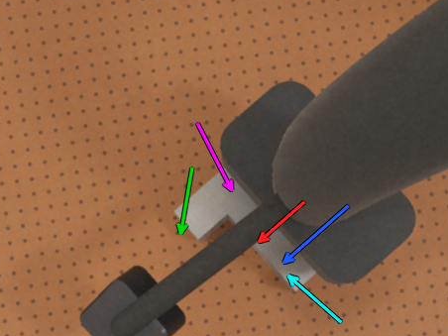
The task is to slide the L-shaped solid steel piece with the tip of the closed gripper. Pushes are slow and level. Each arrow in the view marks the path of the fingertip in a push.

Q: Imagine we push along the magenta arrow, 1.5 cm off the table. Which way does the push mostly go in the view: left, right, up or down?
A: down

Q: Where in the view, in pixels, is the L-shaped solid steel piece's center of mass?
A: [249, 225]

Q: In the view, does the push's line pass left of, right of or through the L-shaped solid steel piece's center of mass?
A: Through it

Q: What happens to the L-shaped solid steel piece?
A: It slides along with almost no turn.
